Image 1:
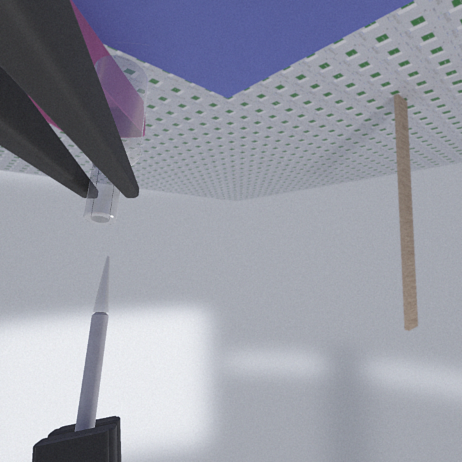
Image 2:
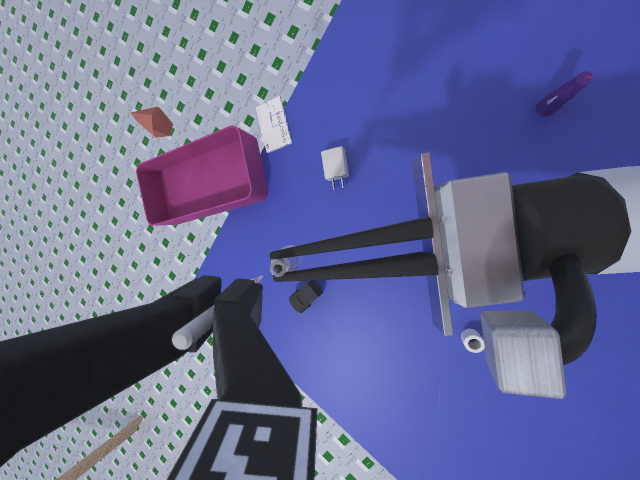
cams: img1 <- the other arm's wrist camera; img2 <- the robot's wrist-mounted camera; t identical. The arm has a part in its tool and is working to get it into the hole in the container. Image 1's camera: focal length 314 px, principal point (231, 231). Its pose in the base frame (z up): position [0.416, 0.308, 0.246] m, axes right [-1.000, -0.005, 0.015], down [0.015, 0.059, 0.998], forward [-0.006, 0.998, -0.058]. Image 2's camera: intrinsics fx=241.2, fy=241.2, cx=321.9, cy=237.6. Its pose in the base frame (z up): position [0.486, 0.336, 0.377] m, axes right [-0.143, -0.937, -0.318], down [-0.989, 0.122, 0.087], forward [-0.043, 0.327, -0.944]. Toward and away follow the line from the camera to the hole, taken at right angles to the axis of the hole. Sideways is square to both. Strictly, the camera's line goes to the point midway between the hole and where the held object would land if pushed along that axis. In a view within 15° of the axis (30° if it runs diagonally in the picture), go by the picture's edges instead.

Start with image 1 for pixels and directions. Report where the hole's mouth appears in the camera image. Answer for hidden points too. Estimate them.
(100, 219)
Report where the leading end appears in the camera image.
(108, 256)
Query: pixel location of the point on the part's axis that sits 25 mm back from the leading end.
(98, 327)
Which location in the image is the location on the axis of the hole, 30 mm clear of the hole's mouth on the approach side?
(86, 304)
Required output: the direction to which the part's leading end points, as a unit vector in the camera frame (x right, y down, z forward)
[-0.02, -0.93, 0.37]
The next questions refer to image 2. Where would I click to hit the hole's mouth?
(277, 268)
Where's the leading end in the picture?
(262, 276)
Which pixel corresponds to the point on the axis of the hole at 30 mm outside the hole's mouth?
(267, 278)
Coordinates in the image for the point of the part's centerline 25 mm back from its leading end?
(250, 285)
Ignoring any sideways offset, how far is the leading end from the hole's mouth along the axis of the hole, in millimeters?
11.3 mm
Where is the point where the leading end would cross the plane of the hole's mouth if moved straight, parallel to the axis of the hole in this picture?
(266, 272)
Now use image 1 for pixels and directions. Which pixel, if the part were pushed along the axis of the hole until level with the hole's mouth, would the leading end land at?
(112, 228)
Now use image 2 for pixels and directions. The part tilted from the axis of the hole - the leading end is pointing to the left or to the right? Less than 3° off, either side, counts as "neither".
neither
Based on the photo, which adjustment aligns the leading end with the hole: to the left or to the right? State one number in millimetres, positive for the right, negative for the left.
7.9
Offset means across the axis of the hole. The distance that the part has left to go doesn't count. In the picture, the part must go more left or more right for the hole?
More right
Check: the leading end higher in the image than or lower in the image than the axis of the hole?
Lower
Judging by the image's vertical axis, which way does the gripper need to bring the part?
Up
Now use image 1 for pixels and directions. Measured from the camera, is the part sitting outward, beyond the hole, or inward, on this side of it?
Outward
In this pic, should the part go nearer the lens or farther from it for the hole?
Nearer
